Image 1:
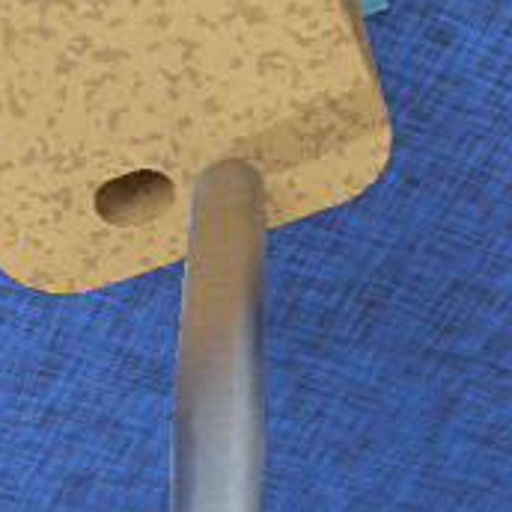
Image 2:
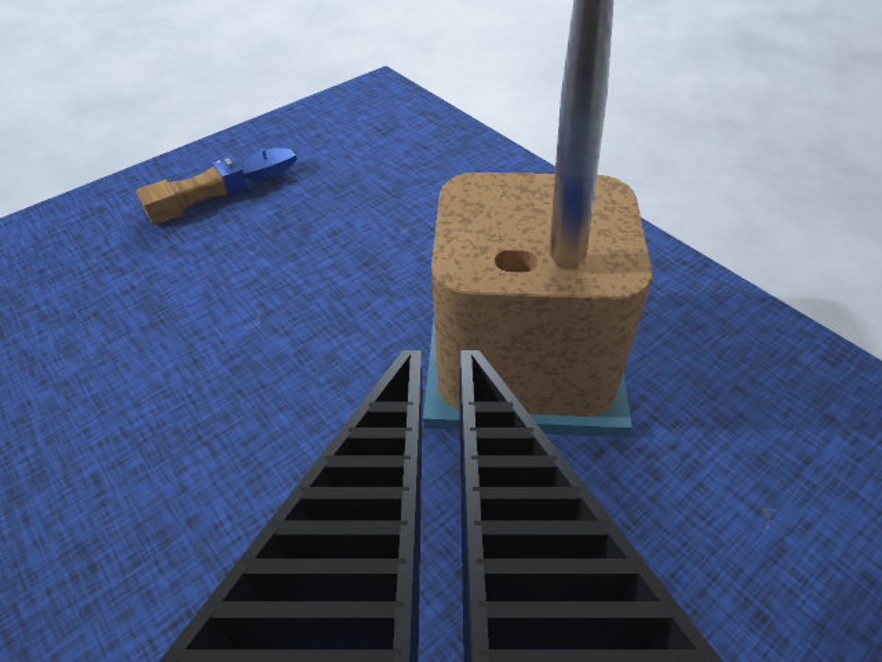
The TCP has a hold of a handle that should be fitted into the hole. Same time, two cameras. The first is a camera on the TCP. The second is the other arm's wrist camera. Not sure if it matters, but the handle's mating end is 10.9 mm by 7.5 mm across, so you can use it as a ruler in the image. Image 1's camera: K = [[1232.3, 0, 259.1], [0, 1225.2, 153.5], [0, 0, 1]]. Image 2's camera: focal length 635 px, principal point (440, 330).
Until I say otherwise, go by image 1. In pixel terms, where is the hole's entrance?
(135, 198)
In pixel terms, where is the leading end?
(229, 171)
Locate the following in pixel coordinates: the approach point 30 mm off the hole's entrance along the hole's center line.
(129, 335)
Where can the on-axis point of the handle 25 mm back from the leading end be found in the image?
(225, 276)
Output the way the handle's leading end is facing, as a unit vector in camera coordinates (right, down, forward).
[0.00, -0.54, 0.84]
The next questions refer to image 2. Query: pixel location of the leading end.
(566, 263)
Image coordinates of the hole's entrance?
(516, 261)
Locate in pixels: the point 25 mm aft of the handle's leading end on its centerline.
(574, 191)
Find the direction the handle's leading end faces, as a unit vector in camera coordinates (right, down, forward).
[0.06, 0.70, 0.71]
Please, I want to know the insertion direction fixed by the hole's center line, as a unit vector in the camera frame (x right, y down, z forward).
[0.02, 0.66, 0.75]
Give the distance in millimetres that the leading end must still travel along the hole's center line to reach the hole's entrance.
0.4 mm
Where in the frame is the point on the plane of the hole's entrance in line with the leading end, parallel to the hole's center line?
(566, 264)
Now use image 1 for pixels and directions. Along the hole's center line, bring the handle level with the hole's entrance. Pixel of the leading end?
(229, 170)
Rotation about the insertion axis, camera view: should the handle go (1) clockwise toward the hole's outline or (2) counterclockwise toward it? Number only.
2
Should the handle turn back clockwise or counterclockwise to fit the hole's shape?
counterclockwise
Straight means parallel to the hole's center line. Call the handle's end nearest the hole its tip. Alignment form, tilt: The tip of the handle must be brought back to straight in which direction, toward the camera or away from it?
The tip must be brought back 2° toward the camera.
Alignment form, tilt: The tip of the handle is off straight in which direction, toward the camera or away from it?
The tip is off straight by 2° away from the camera.
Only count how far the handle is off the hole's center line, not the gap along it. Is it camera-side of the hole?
Yes.
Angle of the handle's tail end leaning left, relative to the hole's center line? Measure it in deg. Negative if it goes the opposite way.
+3
